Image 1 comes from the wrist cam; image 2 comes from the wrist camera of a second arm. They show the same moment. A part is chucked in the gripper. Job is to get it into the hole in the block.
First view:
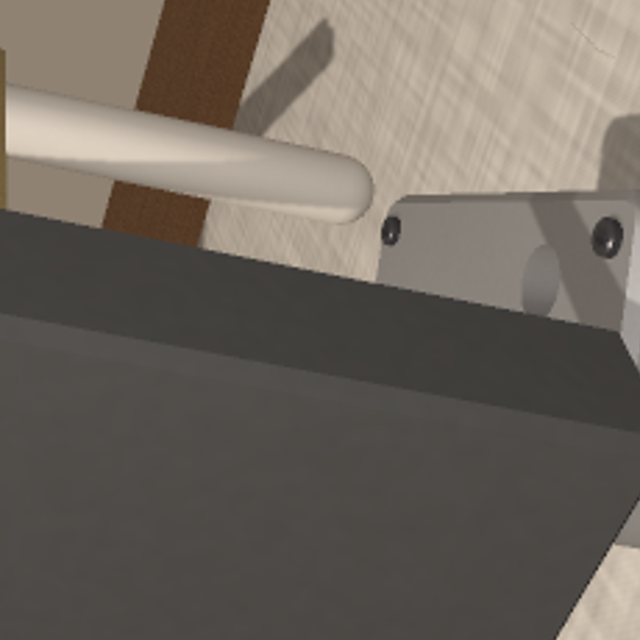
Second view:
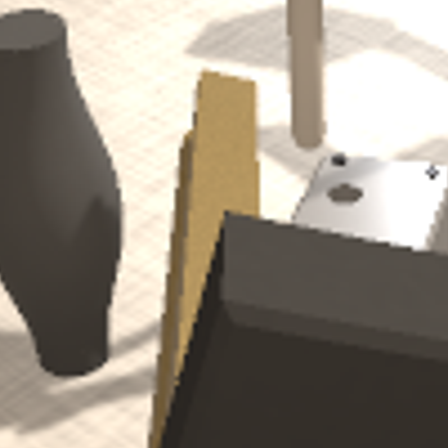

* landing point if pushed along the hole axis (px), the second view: x=311, y=209
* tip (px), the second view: x=309, y=147
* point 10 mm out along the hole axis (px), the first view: x=458, y=266
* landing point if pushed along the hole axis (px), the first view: x=514, y=226

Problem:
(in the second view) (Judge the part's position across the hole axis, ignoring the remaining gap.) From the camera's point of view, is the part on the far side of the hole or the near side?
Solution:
The near side

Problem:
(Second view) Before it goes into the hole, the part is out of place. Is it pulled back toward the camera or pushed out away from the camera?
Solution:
Pulled back
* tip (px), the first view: x=370, y=196
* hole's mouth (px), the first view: x=540, y=283

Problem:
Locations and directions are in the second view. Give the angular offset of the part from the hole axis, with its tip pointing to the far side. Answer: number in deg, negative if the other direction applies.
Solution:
0
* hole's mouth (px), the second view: x=344, y=194
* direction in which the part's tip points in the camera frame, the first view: [0.96, 0.21, 0.16]
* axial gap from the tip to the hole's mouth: 18 mm
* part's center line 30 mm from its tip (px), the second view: x=305, y=36
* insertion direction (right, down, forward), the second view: [0.02, 0.88, 0.48]
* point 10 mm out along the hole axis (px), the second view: x=344, y=161
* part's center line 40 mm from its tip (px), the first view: x=38, y=126
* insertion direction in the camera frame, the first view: [0.96, 0.21, 0.16]
